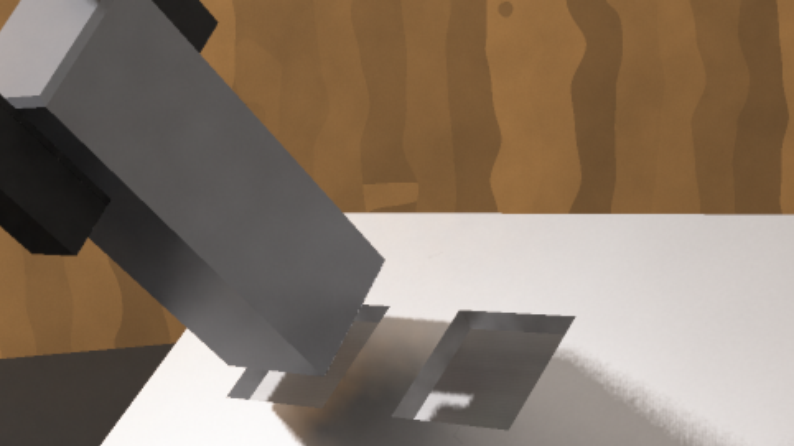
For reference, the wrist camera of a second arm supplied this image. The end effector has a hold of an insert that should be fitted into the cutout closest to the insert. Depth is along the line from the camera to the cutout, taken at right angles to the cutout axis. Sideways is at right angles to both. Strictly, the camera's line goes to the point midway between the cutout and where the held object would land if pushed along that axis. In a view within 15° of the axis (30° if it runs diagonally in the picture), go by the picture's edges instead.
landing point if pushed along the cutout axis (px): [335, 354]
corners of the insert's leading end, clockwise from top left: [294, 264], [381, 268], [325, 374], [239, 364]
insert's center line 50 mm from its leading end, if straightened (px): [151, 94]
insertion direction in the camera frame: [0.45, 0.64, 0.62]
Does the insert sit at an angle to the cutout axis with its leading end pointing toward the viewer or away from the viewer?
away
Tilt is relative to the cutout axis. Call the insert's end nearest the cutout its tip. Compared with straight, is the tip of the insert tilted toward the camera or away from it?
The tip is tilted 4° away from the camera.
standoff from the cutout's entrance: 1.0 cm
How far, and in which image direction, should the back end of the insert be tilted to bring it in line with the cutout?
8° to the right
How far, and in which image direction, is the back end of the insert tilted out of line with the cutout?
8° to the left
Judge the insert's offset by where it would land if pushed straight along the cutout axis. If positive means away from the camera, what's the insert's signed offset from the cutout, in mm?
-6 mm
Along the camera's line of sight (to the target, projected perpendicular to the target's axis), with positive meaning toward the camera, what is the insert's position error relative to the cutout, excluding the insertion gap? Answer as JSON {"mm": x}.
{"mm": 6}
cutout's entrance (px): [307, 352]
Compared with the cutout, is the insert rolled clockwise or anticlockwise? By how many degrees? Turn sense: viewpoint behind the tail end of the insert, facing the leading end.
clockwise, 1°
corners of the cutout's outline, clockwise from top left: [293, 300], [390, 306], [322, 408], [225, 397]
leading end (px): [309, 317]
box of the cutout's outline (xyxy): [225, 300, 390, 408]
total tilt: 9°
